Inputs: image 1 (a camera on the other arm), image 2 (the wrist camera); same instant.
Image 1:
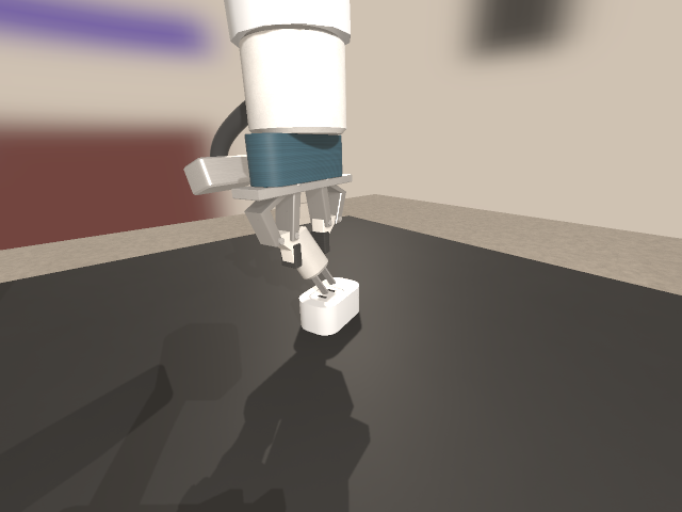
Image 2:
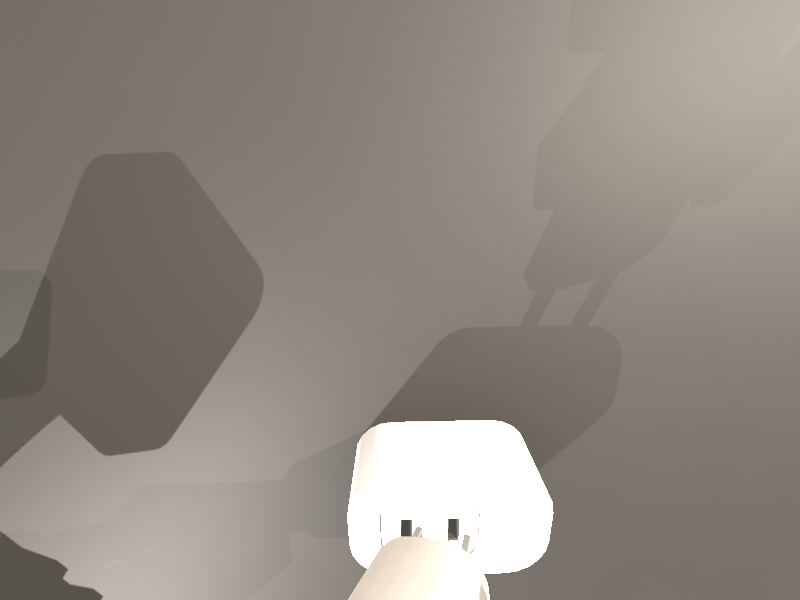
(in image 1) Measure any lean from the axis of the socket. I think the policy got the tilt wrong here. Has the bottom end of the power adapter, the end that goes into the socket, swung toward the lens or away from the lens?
toward
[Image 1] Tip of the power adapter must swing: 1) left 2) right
1
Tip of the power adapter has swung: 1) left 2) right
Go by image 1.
2
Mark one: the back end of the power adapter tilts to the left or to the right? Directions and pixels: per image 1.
left
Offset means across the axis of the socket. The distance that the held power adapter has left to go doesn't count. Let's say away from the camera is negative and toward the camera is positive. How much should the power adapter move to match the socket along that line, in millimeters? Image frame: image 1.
+2.1 mm
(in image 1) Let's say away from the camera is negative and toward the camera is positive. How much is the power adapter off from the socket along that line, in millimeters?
-2.1 mm
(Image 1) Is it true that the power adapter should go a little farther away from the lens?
No
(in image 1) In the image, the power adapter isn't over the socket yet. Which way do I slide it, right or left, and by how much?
Left, 2.5 mm
